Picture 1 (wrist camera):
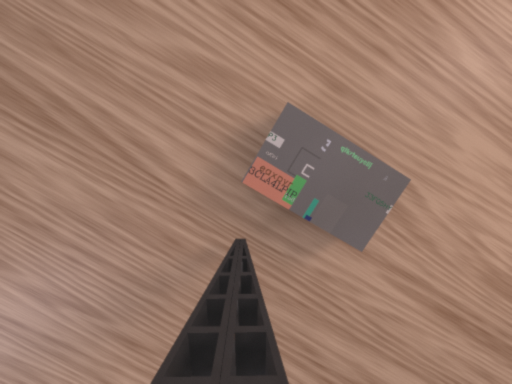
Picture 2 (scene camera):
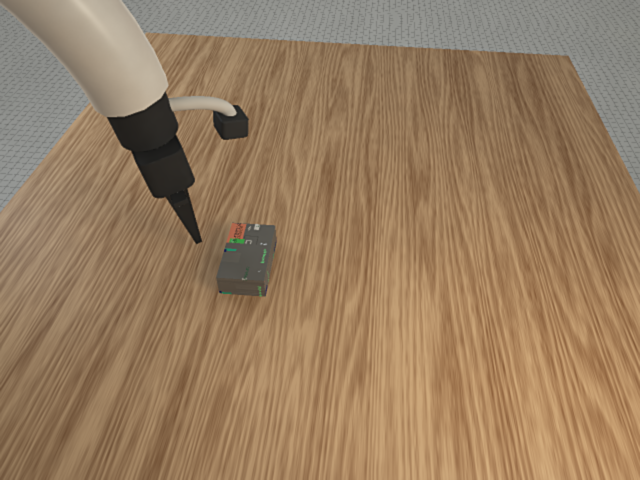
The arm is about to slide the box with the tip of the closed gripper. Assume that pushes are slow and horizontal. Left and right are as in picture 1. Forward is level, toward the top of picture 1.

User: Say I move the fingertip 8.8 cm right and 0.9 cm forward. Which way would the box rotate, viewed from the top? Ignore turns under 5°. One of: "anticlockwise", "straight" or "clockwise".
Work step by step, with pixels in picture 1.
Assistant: The push goes from (240, 243) to (356, 231).
In picture 1, it goes mostly right.
The center of mass is at (319, 178).
The push's line passes below the center of mass.
Pushing right, below the center of mass, turns it counterclockwise.
Answer: anticlockwise

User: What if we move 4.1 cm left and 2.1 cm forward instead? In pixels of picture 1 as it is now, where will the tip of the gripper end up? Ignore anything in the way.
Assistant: (185, 216)
